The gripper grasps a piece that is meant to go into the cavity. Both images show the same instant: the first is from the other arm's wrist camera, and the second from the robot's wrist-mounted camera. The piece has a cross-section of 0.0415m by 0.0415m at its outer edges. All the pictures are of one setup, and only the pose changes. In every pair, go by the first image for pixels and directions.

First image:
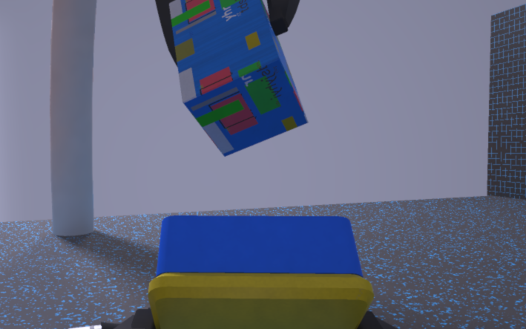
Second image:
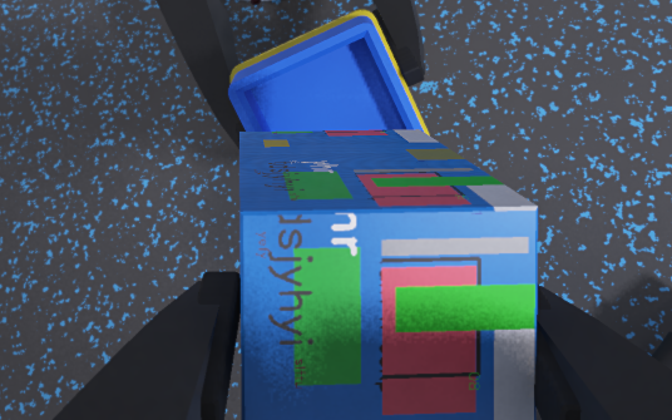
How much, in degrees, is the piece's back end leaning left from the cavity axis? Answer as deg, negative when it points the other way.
8
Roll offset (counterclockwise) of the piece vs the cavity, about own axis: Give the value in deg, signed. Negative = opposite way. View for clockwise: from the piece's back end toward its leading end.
-25
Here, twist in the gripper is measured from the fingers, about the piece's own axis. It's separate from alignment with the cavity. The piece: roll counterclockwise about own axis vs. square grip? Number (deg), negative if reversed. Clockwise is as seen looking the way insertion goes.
0

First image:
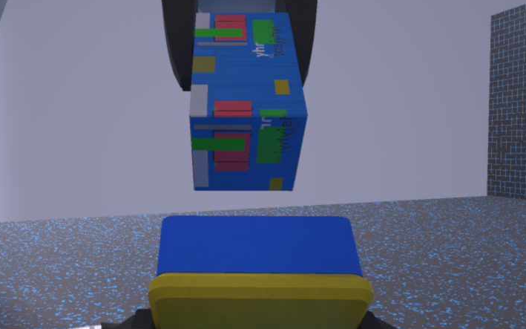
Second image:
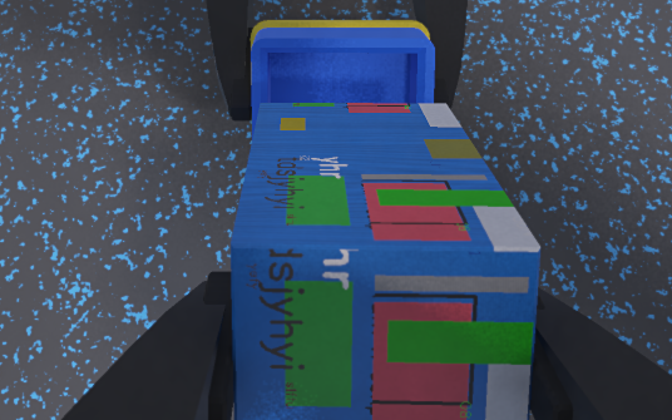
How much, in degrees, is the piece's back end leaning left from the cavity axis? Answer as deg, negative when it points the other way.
0
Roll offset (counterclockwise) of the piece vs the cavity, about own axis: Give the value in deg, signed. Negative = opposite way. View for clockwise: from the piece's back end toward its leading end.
0
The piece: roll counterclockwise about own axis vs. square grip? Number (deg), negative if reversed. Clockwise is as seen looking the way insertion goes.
0

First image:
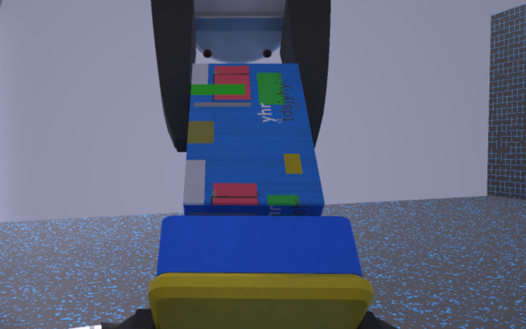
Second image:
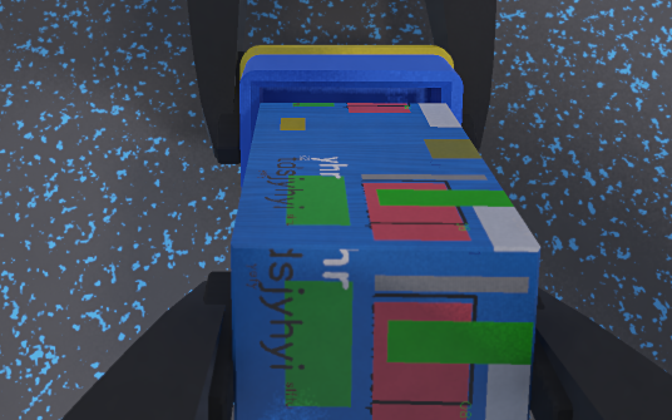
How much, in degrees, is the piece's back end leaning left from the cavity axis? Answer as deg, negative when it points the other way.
0
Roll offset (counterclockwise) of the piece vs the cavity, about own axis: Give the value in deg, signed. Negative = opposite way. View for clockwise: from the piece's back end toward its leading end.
0
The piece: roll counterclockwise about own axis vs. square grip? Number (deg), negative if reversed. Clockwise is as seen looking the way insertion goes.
0

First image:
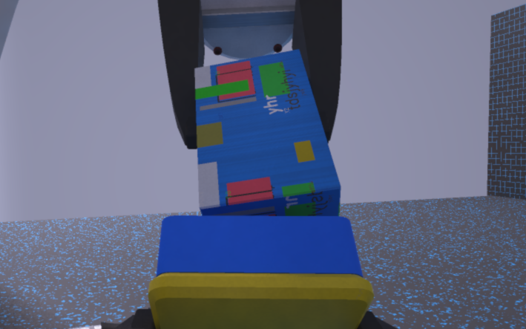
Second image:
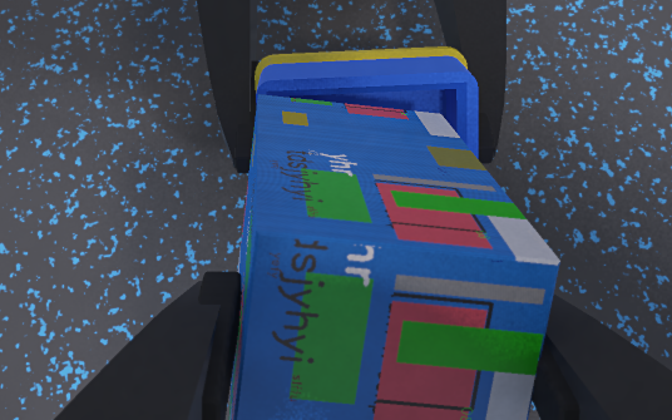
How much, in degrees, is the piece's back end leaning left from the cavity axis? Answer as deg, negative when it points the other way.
3
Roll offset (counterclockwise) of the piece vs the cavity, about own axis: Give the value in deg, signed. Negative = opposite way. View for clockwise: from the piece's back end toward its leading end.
-10
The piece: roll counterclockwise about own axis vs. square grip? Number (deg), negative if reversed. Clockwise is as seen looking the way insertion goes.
-7

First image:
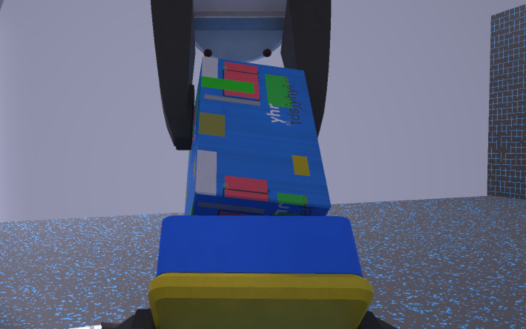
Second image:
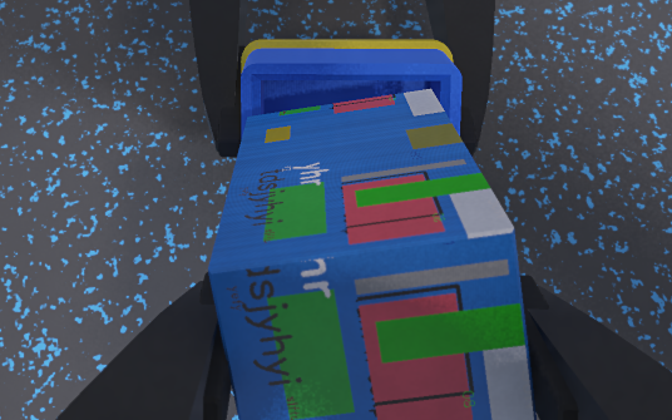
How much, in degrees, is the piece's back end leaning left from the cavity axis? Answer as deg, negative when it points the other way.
0
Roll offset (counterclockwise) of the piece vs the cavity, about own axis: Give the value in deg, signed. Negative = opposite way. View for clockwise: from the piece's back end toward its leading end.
9
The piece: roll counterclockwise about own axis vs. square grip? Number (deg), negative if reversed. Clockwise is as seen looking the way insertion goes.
9
